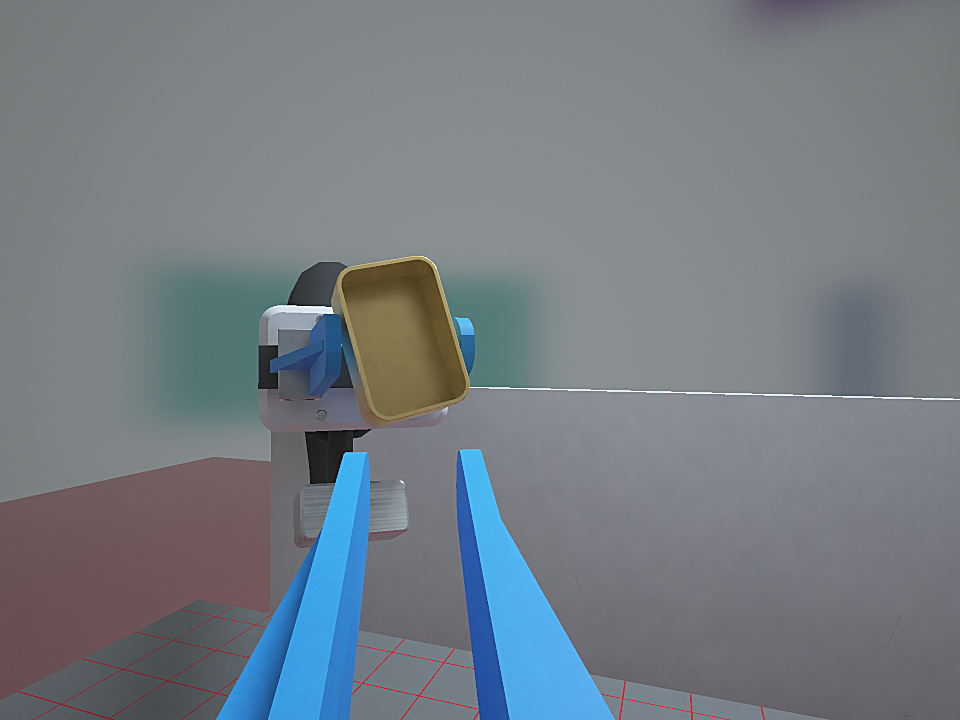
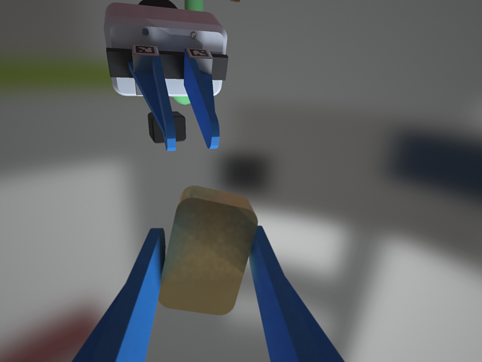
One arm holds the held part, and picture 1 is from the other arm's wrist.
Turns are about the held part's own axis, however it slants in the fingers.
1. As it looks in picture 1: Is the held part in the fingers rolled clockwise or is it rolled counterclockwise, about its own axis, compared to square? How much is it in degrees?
Counterclockwise, 13 degrees

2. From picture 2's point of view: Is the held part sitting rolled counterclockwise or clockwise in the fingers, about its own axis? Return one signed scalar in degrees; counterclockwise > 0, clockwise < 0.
-13

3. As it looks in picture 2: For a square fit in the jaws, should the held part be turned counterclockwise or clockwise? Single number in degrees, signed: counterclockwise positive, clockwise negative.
13

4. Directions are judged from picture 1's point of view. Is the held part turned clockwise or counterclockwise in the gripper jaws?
Counterclockwise

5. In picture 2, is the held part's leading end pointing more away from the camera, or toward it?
Away
